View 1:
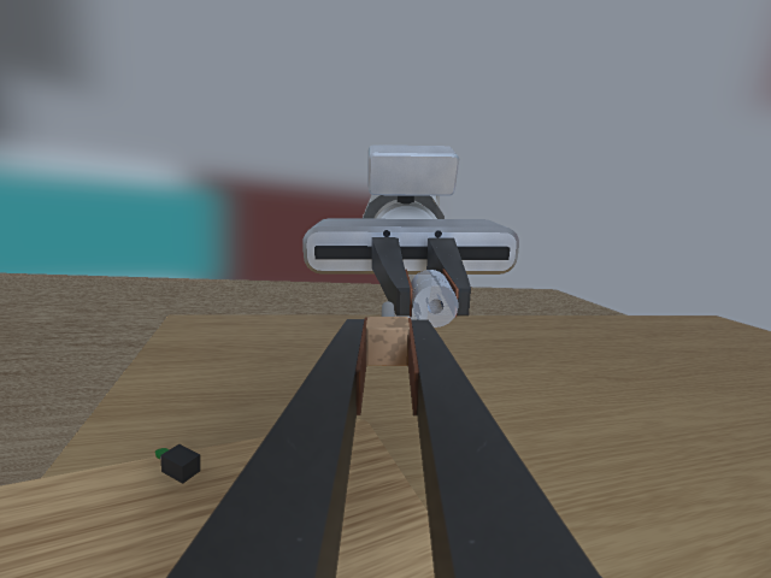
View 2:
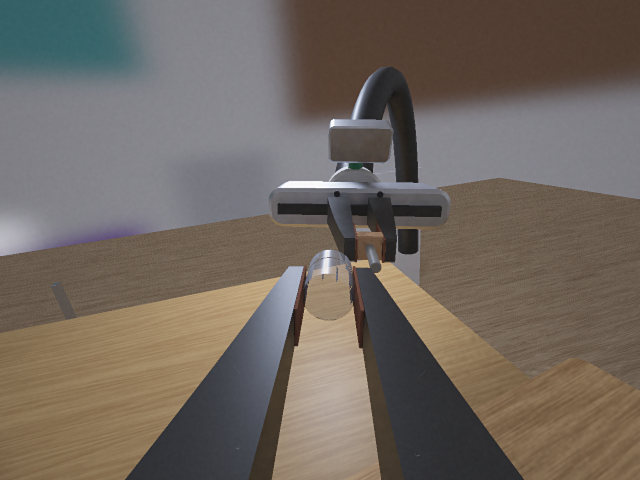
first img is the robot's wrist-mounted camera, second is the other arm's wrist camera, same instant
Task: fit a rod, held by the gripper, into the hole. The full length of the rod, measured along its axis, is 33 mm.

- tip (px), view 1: (387, 307)
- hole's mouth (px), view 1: (435, 306)
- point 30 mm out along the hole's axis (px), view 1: (448, 341)
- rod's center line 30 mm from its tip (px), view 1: (387, 342)
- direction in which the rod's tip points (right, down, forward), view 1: [0.01, -0.30, 0.95]
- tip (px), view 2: (375, 268)
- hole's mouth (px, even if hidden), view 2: (330, 270)
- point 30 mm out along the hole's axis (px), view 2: (332, 246)
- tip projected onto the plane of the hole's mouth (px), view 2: (376, 270)
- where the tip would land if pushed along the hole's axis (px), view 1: (387, 305)
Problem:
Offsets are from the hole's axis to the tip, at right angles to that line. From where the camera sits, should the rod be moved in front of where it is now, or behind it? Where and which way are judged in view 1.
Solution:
behind
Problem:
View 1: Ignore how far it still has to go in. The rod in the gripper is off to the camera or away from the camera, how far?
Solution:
To the camera, 3.9 mm.
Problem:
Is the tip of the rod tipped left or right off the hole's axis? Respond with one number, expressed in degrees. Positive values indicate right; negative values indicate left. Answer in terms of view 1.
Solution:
0
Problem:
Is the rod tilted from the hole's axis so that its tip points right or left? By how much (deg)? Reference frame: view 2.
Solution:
0 deg
